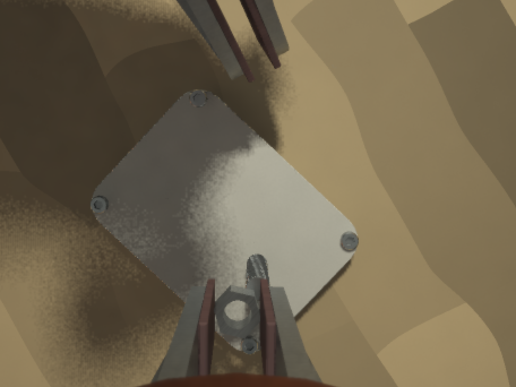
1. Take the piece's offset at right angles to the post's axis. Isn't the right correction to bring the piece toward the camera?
Yes

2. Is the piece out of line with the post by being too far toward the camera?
No

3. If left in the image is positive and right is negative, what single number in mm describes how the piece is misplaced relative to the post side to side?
+6 mm

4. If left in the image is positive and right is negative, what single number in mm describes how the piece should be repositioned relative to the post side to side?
-6 mm

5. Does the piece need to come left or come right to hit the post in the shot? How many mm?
Right, 6 mm
